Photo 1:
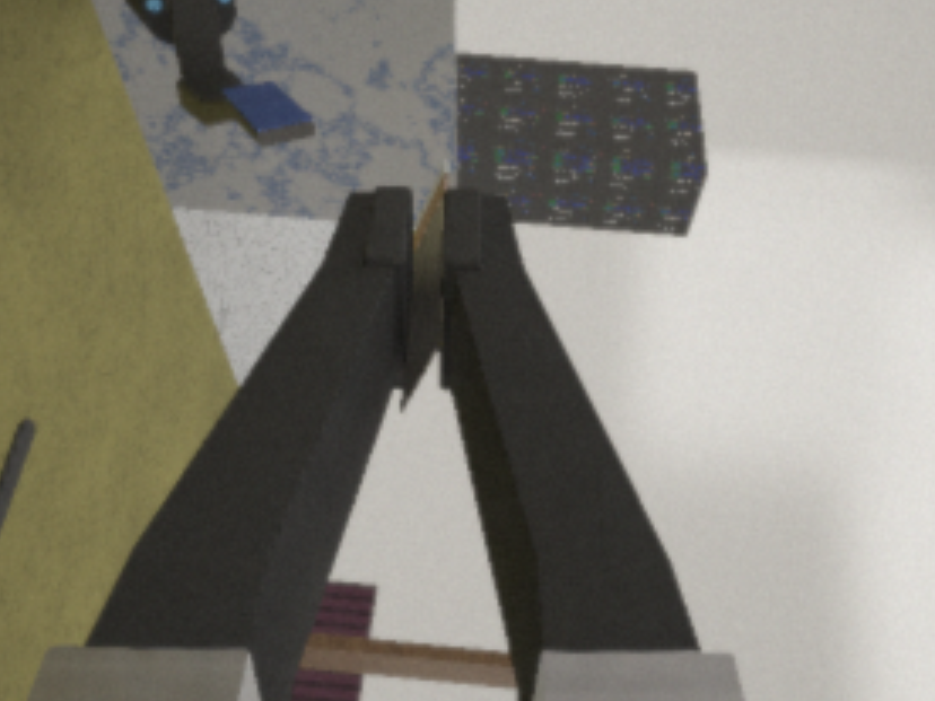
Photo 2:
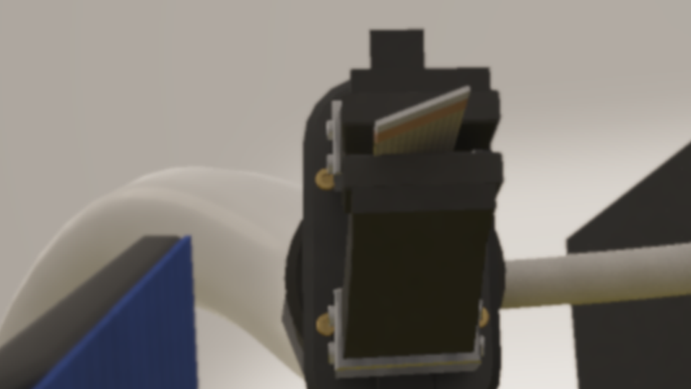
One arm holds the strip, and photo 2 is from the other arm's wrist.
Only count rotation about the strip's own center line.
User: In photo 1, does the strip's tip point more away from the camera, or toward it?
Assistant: Away

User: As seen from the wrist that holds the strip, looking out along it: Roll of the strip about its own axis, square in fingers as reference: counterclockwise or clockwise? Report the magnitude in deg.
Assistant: 21° clockwise

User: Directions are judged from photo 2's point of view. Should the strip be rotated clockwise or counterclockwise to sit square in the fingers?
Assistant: Clockwise

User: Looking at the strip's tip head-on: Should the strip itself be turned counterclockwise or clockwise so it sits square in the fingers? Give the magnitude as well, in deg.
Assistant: 21° clockwise

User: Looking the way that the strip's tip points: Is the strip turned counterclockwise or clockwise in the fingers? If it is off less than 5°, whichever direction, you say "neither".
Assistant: Clockwise
